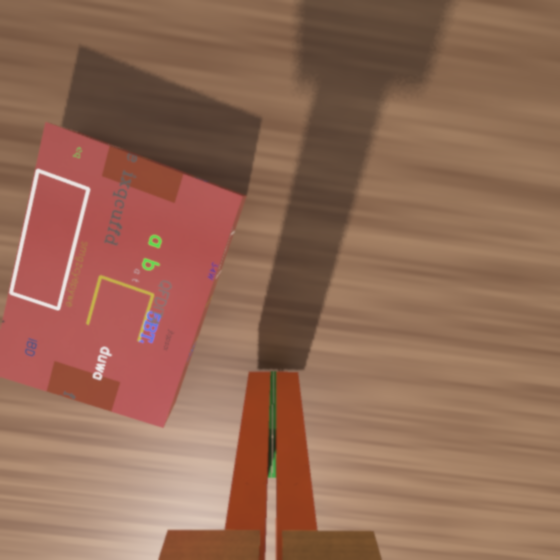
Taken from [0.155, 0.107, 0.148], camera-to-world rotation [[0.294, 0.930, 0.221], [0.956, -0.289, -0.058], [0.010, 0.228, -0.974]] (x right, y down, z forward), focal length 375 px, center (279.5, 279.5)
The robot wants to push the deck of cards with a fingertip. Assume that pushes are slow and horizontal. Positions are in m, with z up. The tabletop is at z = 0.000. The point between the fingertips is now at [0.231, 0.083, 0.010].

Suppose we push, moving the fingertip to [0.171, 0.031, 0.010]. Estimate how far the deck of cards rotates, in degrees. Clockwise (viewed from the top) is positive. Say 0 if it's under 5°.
19
